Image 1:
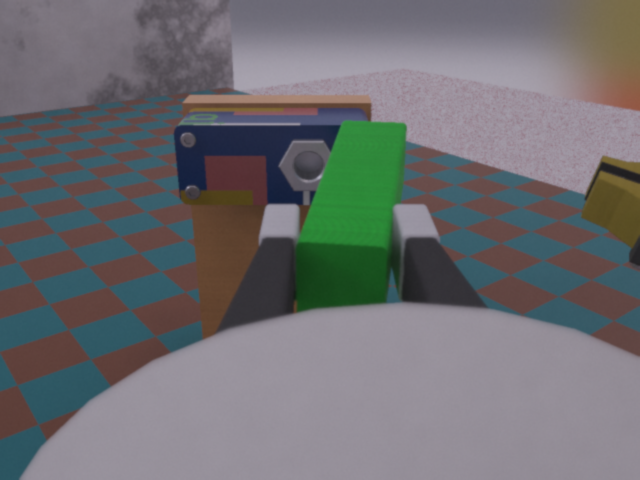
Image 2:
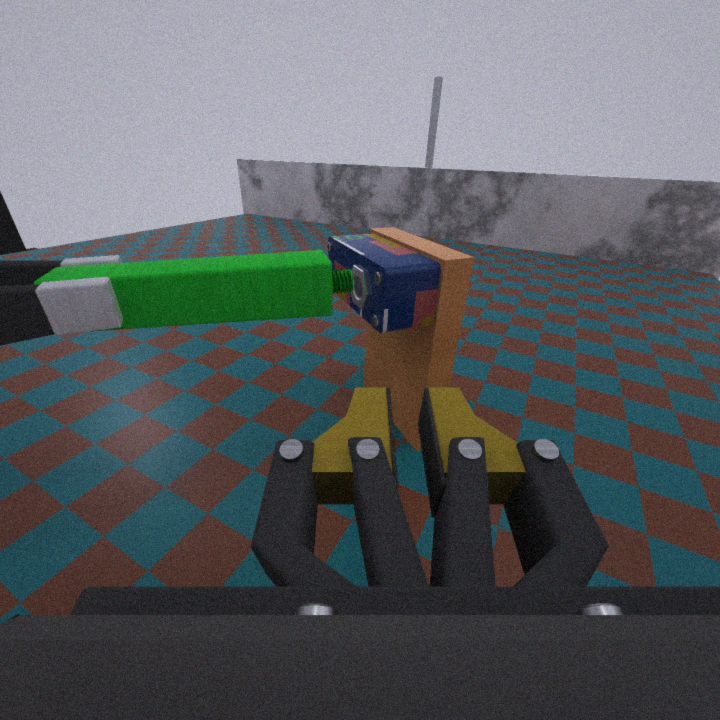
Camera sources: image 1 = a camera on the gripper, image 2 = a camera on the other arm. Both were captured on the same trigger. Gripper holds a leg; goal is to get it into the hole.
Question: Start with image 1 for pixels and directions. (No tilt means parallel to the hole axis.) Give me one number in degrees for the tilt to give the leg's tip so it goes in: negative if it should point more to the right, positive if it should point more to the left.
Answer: +8°
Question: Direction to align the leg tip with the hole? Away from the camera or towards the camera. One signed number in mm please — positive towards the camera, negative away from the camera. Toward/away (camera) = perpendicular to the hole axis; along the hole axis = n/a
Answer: -9.5
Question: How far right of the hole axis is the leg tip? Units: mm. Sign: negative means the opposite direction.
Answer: 24.7
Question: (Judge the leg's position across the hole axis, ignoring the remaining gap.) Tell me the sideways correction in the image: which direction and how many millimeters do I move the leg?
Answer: Left, 24.7 mm
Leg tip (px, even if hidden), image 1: [375, 145]
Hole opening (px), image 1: [308, 166]
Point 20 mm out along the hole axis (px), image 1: [307, 184]
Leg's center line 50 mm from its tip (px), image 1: [363, 193]
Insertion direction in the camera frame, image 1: [0.00, -0.41, 0.91]
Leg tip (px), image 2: [350, 280]
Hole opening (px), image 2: [357, 287]
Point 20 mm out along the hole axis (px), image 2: [319, 292]
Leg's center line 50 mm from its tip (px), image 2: [223, 288]
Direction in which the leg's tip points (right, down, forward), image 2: [0.96, -0.12, 0.25]
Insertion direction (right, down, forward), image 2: [0.91, -0.19, 0.36]
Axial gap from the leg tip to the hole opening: 13.8 mm
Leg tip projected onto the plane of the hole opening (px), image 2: [380, 277]
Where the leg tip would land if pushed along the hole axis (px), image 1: [372, 134]
